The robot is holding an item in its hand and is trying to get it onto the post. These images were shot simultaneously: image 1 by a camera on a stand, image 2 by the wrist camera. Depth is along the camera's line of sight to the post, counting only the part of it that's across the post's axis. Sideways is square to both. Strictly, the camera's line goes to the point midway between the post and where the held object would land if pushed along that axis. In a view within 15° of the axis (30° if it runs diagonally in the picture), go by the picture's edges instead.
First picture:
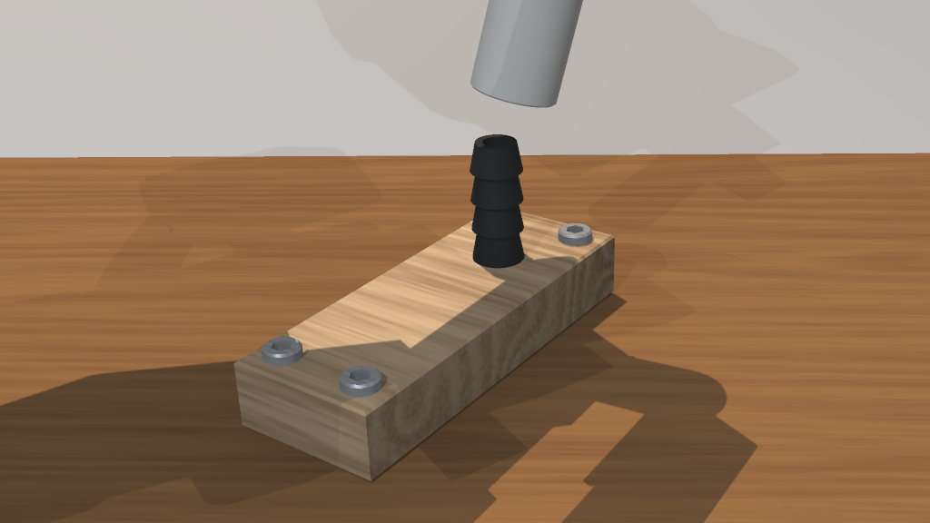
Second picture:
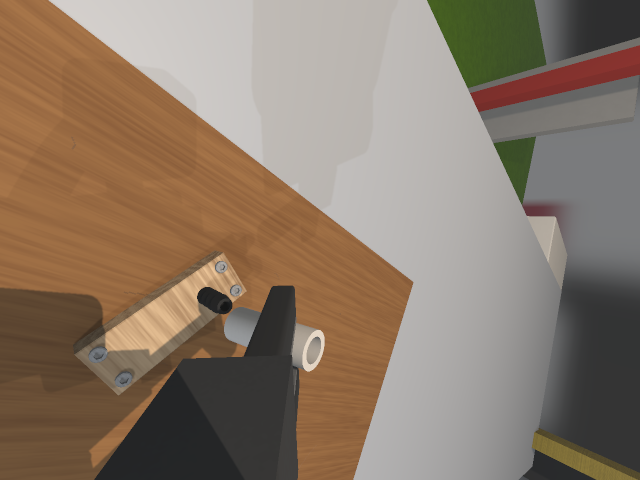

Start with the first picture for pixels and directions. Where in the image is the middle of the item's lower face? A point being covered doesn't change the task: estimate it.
(513, 93)
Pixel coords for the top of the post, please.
(495, 141)
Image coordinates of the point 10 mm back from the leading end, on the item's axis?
(527, 36)
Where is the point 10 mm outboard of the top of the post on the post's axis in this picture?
(494, 87)
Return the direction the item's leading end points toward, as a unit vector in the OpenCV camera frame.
[-0.22, 0.91, 0.36]
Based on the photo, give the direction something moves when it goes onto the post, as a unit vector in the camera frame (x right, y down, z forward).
[0.03, 0.90, 0.44]
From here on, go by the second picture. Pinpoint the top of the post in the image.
(225, 306)
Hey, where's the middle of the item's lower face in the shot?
(237, 323)
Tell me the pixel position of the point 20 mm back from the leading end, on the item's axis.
(271, 335)
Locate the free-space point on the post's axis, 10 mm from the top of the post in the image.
(235, 311)
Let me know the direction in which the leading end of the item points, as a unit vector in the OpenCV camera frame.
[-0.85, -0.10, 0.52]
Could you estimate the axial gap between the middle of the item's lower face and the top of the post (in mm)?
10.2
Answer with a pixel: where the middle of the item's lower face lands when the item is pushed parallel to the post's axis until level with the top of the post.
(227, 317)
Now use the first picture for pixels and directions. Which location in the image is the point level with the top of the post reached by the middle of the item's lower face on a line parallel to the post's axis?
(513, 150)
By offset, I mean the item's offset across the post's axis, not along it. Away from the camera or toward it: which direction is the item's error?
Toward the camera.
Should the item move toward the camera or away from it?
away
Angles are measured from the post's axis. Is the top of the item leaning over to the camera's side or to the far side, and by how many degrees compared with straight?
To the far side, 5 degrees.
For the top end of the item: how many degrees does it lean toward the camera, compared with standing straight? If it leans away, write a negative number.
-5°
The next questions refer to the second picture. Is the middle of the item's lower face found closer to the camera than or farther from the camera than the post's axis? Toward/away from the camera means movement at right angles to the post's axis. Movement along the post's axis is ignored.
farther
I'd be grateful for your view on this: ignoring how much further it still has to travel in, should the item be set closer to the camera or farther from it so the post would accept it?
closer
